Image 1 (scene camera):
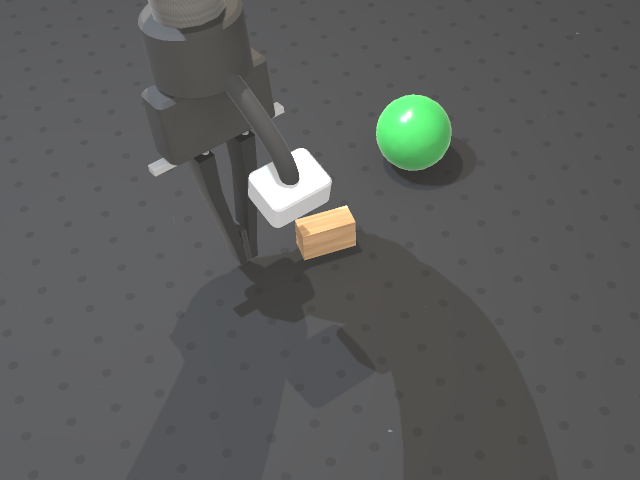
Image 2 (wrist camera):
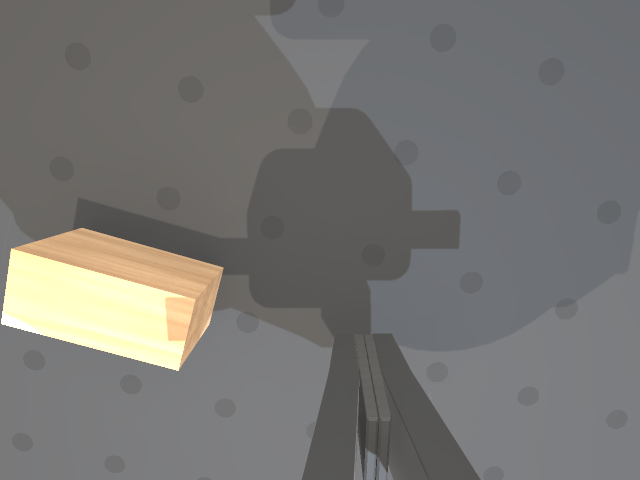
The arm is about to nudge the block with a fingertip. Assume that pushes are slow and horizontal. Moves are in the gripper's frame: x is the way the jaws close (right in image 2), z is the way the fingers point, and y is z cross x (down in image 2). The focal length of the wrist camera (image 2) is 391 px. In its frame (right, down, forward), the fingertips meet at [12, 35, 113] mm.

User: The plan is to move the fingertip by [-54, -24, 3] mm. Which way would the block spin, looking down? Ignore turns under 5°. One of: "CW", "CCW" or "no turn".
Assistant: CCW

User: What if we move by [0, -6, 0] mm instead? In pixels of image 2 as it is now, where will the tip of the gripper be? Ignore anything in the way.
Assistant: [363, 344]

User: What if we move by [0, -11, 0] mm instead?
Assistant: [363, 327]

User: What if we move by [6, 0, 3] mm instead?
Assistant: [380, 356]

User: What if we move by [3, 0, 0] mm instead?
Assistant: [371, 362]
